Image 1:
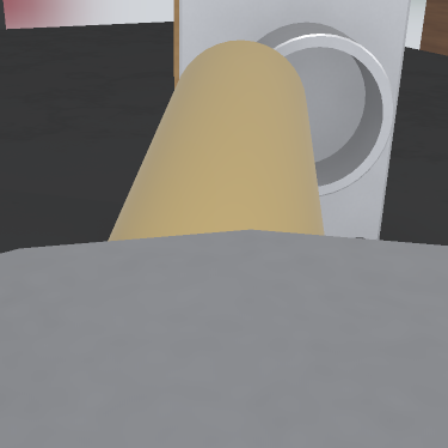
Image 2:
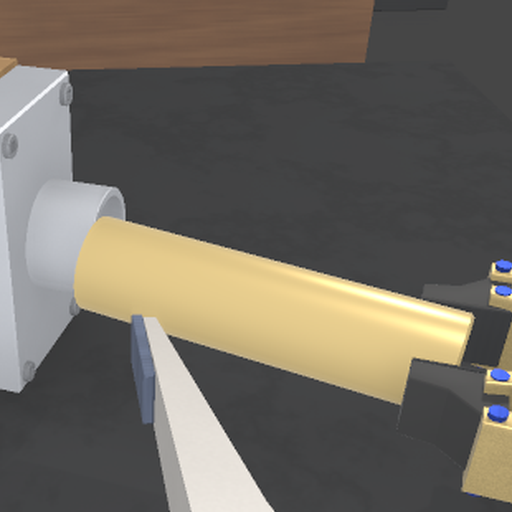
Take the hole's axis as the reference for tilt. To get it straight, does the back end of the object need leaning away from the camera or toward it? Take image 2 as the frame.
Away from the camera
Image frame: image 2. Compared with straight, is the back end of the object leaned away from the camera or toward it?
Toward the camera
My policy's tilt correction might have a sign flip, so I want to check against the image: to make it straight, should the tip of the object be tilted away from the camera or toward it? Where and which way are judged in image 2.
The tip should be tilted toward the camera.
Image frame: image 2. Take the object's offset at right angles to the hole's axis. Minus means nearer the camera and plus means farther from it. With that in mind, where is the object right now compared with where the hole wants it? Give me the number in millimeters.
-15.5 mm
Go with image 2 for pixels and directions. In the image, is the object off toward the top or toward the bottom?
Bottom
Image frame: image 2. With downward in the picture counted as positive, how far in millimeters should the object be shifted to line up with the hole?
-6.6 mm
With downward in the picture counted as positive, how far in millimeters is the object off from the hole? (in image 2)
+6.6 mm
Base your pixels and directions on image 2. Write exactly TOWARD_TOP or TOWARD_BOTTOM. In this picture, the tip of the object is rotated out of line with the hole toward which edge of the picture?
TOWARD_TOP
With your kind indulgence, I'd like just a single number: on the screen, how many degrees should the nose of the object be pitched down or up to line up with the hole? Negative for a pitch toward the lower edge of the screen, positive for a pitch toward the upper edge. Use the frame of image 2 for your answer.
-6°
